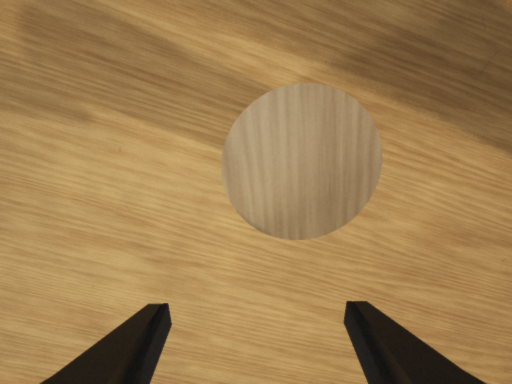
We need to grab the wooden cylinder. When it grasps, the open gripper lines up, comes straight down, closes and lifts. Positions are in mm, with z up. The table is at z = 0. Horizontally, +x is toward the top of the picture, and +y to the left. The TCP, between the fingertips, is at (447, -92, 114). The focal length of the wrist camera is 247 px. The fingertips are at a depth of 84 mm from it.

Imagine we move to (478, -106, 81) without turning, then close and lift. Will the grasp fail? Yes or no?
No
